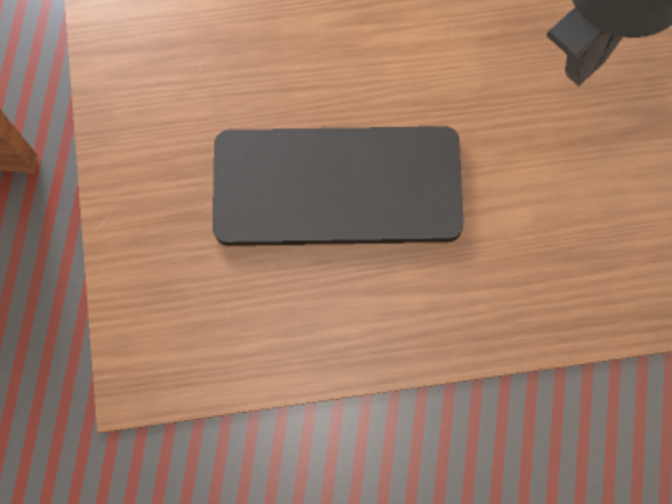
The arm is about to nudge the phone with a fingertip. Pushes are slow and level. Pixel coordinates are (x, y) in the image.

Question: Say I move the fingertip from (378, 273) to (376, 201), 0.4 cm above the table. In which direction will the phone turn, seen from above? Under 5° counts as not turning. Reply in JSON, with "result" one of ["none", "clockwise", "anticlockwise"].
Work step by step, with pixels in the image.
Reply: In the image, it goes mostly up.
The center of mass is at (337, 185).
The push's line passes right of the center of mass.
Pushing up, right of the center of mass, turns it counterclockwise.
Answer: {"result": "anticlockwise"}
